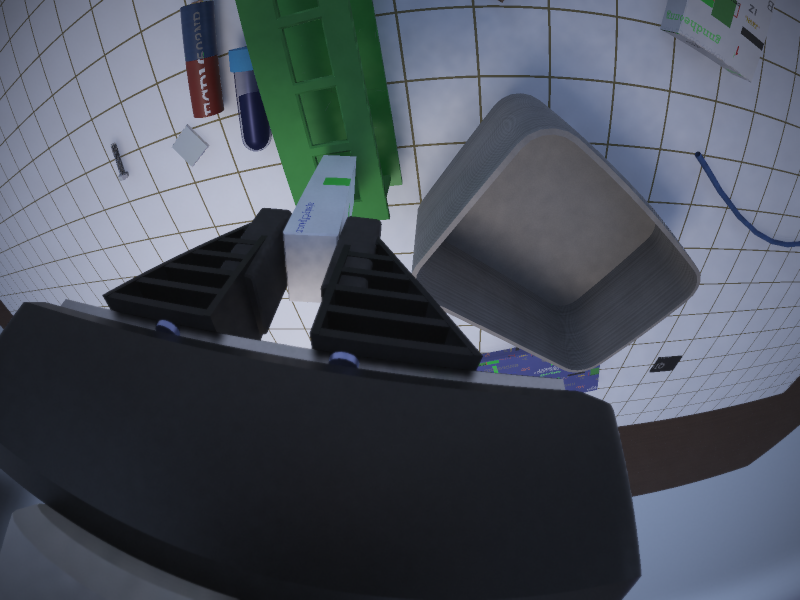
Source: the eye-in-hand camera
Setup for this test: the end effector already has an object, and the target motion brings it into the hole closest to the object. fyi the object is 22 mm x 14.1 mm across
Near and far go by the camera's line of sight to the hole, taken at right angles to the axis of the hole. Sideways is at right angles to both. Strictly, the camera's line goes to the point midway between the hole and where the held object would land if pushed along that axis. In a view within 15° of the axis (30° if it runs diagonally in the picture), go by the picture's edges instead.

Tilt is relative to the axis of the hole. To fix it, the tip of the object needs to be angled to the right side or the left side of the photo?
It needs to be angled to the right side.
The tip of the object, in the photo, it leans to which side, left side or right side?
left
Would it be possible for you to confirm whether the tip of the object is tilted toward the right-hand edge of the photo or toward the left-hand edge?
It is tilted toward the left-hand edge.
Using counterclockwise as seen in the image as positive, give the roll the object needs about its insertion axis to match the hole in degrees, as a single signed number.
14
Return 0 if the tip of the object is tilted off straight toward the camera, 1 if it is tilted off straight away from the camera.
1
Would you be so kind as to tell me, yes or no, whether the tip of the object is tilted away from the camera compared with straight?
Yes
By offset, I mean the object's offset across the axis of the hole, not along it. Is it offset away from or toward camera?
Toward
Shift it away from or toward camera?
Away
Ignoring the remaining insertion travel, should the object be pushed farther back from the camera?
Yes.
